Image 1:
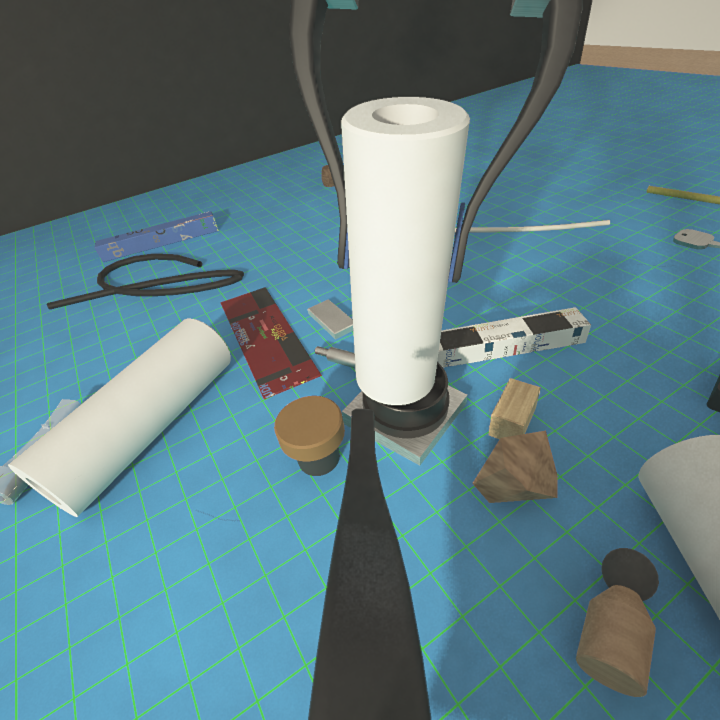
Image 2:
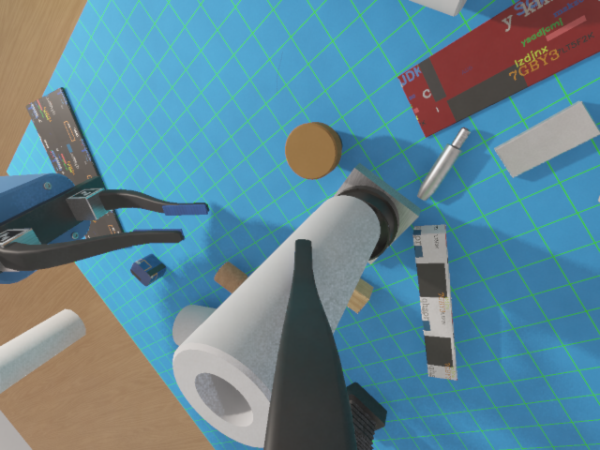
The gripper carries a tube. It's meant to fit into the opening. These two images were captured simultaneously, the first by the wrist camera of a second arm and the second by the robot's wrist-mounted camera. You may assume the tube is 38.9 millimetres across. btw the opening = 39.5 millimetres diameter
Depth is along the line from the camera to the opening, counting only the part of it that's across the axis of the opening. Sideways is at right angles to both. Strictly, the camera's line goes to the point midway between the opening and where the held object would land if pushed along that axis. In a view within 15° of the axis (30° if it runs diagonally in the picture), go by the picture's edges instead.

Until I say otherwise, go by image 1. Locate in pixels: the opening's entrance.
x=406, y=378
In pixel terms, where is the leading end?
x=395, y=374
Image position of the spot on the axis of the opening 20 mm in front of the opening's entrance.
x=407, y=350
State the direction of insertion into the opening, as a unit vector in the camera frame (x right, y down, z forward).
[0.04, 0.70, 0.71]
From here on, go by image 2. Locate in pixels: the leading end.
x=346, y=226
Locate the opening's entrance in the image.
x=354, y=231
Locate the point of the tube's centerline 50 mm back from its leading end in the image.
x=313, y=273
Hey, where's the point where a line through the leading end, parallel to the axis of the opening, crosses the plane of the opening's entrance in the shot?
x=349, y=222
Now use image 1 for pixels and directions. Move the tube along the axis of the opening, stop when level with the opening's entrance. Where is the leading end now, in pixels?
x=395, y=383
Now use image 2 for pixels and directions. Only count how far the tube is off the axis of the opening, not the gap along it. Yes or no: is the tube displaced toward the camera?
Yes
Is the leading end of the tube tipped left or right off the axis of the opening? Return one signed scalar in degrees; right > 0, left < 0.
-0.4
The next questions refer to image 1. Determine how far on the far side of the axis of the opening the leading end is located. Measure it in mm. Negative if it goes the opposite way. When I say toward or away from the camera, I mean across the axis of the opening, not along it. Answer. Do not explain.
-3.4
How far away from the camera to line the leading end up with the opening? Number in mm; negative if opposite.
3.4
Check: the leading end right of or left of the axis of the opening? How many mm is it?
left, 5.6 mm
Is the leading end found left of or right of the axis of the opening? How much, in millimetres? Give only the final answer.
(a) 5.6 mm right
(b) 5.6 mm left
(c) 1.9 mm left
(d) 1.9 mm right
b
